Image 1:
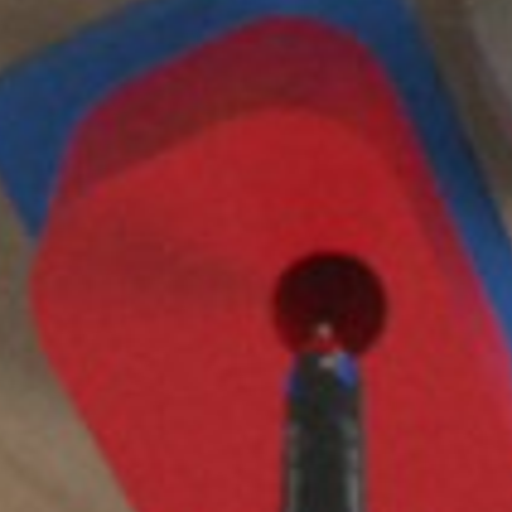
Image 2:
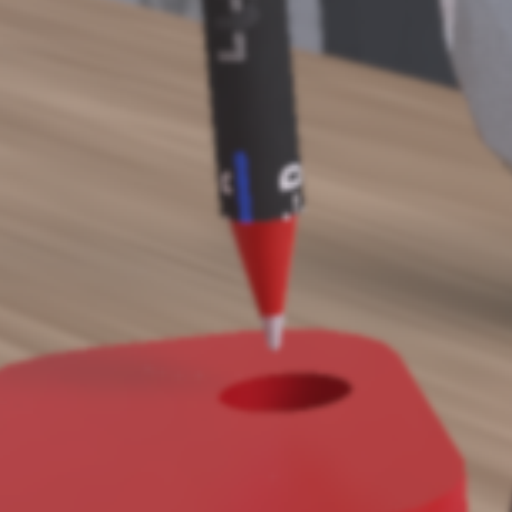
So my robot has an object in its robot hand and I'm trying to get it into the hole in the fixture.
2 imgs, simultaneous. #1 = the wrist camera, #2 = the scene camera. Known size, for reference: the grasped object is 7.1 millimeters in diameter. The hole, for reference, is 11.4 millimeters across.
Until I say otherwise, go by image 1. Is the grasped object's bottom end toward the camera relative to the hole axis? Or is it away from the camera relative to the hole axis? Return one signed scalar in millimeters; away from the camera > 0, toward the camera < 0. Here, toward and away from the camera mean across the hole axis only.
0.5
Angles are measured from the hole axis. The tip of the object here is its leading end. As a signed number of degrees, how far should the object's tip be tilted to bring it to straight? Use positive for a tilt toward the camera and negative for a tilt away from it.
-2°
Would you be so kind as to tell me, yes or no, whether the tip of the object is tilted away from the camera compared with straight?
No
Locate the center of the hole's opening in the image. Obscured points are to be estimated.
(328, 309)
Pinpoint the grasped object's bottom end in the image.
(323, 329)
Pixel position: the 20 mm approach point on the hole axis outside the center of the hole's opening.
(329, 393)
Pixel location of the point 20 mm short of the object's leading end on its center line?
(322, 423)
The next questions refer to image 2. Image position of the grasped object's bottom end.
(274, 348)
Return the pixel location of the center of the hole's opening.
(285, 392)
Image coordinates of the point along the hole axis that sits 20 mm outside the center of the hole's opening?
(268, 160)
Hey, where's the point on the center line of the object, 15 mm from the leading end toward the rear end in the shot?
(259, 175)
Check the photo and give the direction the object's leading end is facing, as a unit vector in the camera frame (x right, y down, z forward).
[0.09, 0.94, 0.34]
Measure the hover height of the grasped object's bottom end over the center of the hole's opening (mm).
4.0
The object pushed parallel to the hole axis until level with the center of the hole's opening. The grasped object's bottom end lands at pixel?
(277, 394)
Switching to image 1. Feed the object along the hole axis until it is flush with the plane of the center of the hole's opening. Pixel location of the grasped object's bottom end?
(323, 314)
